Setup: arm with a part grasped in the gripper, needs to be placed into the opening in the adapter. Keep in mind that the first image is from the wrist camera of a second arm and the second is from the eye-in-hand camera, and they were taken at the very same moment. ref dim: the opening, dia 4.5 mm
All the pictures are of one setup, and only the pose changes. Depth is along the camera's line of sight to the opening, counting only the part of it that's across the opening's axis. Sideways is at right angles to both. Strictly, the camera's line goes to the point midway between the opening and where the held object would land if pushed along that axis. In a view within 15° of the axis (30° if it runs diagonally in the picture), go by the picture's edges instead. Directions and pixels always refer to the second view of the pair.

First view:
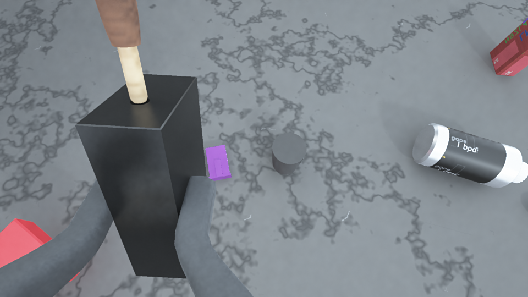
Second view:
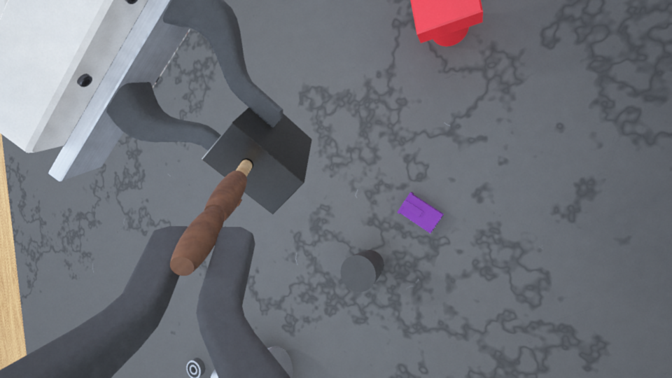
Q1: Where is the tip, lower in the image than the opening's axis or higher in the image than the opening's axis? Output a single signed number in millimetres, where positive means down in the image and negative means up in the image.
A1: 0
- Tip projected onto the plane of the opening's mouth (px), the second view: (247, 164)

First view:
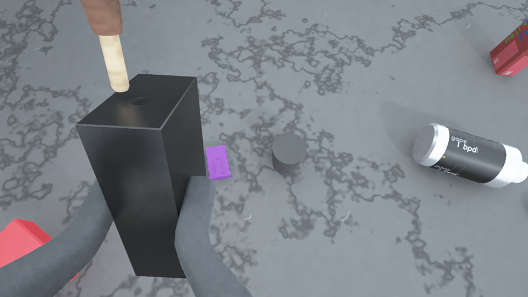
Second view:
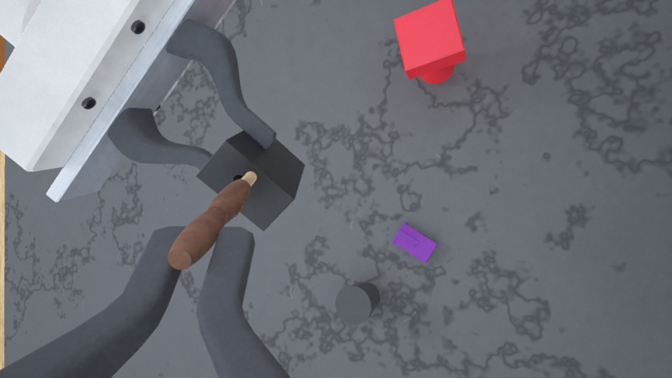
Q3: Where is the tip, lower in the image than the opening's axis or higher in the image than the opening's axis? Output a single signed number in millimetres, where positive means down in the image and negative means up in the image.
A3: -2
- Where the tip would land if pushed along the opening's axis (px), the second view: (252, 174)

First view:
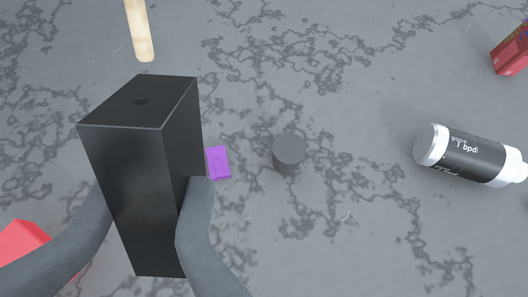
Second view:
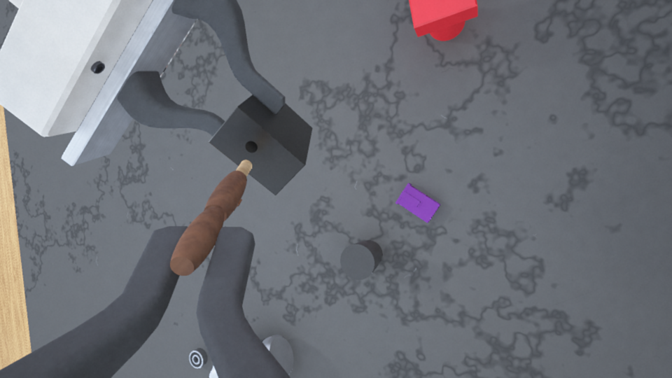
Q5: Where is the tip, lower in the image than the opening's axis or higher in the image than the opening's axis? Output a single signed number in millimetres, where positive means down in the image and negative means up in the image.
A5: 3
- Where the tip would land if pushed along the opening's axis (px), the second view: (252, 155)

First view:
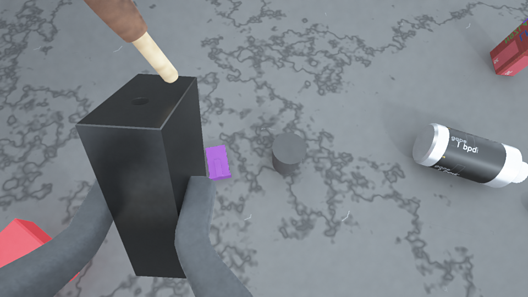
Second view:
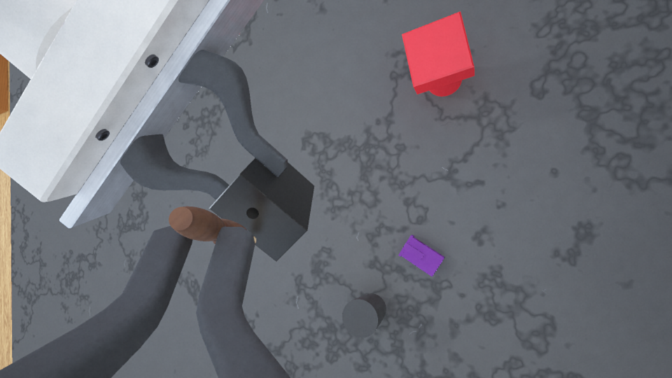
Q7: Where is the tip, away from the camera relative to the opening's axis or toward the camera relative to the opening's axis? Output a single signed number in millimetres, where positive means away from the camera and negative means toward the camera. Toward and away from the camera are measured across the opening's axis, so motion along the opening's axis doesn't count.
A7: 8
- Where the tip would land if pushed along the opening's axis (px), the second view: (253, 236)
